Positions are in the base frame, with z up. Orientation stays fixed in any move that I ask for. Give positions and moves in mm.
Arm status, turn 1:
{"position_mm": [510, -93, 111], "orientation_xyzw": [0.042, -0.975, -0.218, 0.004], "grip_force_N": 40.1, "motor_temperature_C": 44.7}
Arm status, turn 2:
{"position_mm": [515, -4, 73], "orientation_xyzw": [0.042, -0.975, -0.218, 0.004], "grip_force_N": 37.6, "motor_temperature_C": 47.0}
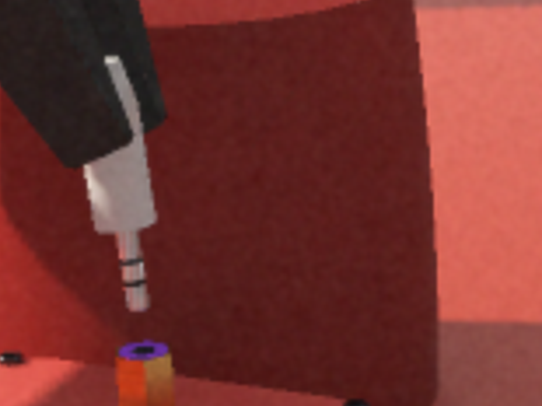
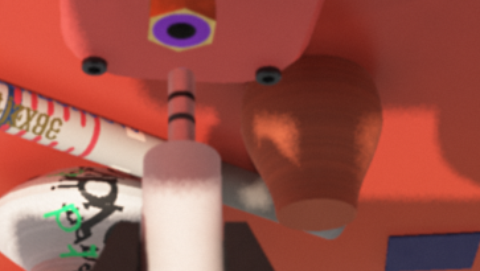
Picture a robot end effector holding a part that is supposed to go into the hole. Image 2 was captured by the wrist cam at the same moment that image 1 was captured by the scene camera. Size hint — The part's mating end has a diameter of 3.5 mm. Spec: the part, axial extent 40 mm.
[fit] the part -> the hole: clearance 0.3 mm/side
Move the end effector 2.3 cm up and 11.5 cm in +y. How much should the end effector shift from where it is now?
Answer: [0, 115, 23]
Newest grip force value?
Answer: 37.6 N
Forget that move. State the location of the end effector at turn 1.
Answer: [510, -93, 111]
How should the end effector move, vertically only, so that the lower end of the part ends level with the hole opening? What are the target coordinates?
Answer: [515, -4, 66]
